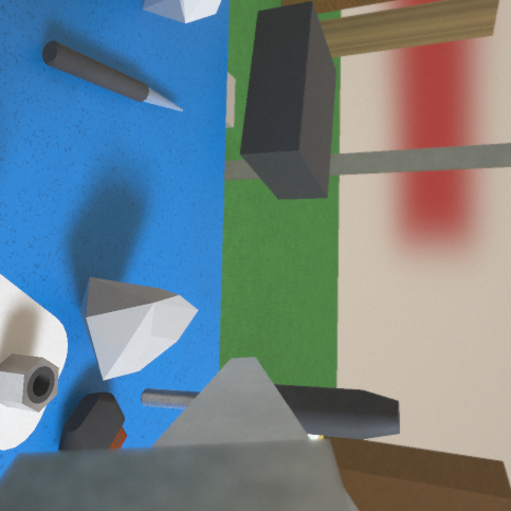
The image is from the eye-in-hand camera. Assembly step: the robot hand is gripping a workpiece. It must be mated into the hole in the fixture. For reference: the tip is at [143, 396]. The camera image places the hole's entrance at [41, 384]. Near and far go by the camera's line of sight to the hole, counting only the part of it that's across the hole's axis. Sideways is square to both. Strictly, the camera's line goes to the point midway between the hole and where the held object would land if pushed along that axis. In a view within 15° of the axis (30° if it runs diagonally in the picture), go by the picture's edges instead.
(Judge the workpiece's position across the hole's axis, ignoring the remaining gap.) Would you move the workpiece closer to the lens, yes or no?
Yes
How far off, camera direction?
23.3 mm too far from the camera.
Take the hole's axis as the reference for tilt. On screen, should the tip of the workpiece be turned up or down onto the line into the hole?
up
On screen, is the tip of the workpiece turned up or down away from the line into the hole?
down
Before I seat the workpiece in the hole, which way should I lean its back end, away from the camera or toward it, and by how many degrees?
Toward the camera, by 2 degrees.
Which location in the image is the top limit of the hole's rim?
[44, 373]
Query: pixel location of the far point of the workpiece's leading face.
[146, 397]
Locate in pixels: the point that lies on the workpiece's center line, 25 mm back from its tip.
[244, 404]
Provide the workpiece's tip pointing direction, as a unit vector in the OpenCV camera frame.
[-0.95, 0.04, 0.32]
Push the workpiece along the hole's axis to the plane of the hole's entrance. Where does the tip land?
[110, 391]
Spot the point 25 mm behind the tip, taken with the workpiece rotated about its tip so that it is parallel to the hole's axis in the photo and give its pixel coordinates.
[242, 411]
